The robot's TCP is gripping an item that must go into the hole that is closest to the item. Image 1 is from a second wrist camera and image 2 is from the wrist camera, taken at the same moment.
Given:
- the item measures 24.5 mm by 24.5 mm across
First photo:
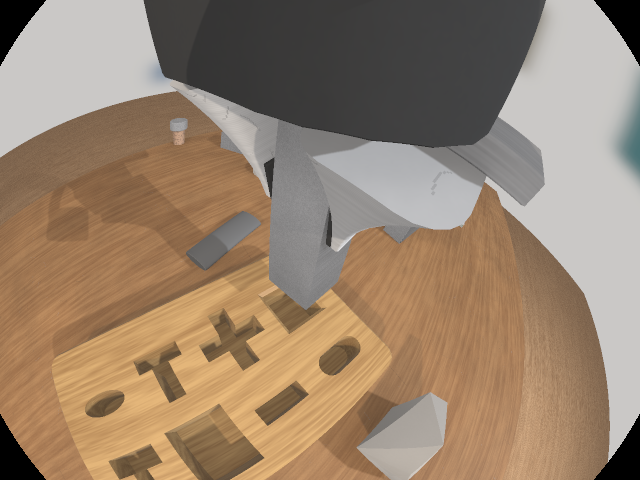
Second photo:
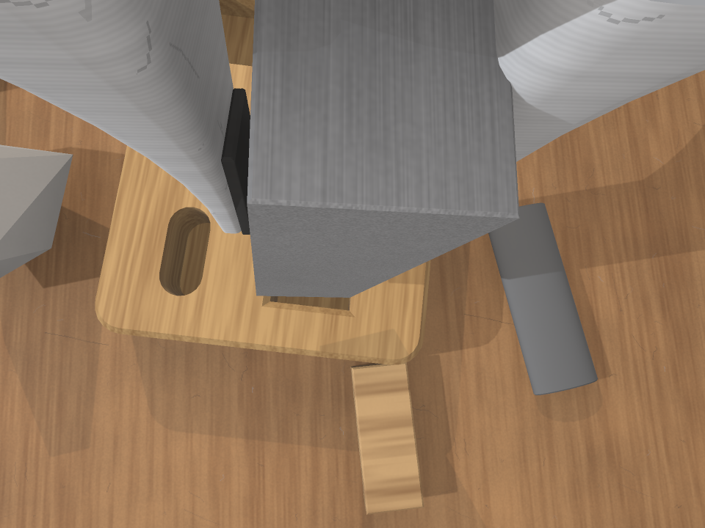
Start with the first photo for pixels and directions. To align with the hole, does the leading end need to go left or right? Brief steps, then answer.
Leading end at (303, 281), hole at (292, 301)
Gap along the axis ≈ 23.9 mm
Pushed straight in, it lands at (294, 303)
Its miss has a component of 2.7 px right
Scale that way ≈ 1.72 px/mm
Offset = 2.7 / 1.72 = 1.6 mm
So: left
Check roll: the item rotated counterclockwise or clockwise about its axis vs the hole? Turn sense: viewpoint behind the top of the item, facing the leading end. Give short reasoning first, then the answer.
Across its leading end, its midline runs from (286, 268) to (322, 295)
Matched to the hole, that would run from (288, 266) to (320, 297)
So it's rolled about 6° counterclockwise
So: counterclockwise
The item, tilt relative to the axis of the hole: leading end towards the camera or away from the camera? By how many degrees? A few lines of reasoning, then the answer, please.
If it were straight, the item would be seen about 36° from end-on
It's seen about 41° from end-on
Its top leans 41 - 36 = 5° away from the camera, so its leading end points towards the camera
So: towards, 5 degrees
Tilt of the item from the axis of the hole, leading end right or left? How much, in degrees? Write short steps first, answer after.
Leading end at (303, 281)
30 mm back along its center line: (312, 234)
If it were straight, that would be at (320, 240)
The difference has a component of 9.5 px left
At about 2.46 px/mm, that's 9.5 / 2.46 = 3.9 mm
Its top leans asin(3.9 / 30) = 7° that way, so its leading end points right
So: right, 7 degrees
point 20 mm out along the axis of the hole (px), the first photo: (299, 283)
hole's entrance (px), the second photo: (314, 265)
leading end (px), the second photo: (304, 251)
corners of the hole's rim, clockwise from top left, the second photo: (280, 222), (358, 232), (349, 310), (269, 300)
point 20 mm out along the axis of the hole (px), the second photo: (311, 254)
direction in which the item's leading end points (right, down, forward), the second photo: [-0.18, 0.15, 0.97]
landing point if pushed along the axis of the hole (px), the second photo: (308, 265)
